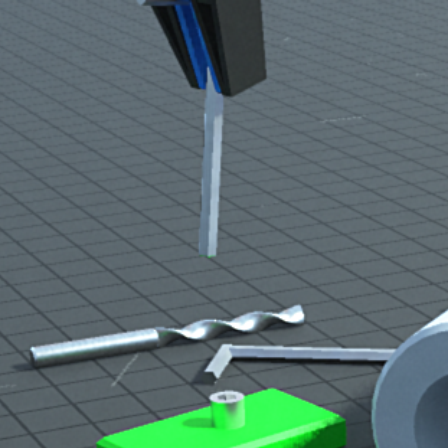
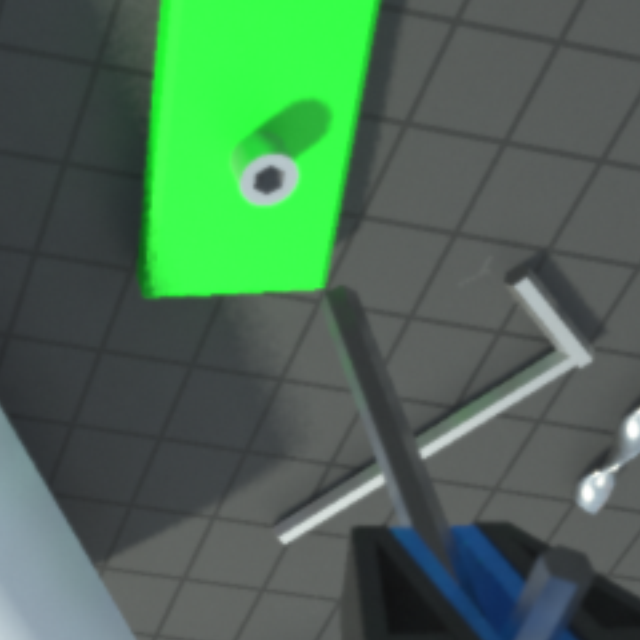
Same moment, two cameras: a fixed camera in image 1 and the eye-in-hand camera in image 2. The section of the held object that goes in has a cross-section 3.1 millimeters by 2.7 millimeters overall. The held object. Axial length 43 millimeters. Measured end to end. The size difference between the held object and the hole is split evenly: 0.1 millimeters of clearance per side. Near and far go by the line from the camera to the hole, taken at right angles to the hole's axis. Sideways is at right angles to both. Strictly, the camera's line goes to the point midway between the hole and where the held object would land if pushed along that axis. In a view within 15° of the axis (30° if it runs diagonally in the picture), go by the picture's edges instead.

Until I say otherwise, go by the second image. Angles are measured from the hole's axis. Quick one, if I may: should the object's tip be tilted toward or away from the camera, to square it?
Away
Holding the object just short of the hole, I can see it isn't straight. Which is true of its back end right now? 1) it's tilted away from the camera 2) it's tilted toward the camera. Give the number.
1
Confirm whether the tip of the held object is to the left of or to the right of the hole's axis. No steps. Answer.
Right
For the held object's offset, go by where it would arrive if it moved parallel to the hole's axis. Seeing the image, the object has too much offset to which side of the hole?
The right
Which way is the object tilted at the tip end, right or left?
Right
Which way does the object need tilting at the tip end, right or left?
Left
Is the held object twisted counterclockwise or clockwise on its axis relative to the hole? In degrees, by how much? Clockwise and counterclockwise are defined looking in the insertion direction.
Clockwise, 2 degrees
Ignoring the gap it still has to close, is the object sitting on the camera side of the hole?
Yes
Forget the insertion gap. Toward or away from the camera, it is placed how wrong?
Too much toward the camera
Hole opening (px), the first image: [226, 397]
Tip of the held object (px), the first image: [207, 255]
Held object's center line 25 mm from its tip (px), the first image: [214, 99]
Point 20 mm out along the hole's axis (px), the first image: [221, 281]
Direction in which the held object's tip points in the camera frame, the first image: [-0.05, 0.96, 0.28]
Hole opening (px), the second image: [269, 180]
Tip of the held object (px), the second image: [337, 297]
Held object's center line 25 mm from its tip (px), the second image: [422, 518]
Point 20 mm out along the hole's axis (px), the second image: [321, 291]
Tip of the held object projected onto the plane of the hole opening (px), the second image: [269, 155]
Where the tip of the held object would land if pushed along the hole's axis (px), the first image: [214, 401]
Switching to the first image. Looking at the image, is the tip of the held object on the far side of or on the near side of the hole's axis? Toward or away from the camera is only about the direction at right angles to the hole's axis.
Near side
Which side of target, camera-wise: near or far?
Near.
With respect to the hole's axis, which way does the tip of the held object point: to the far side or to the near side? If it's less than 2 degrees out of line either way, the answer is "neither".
Near side
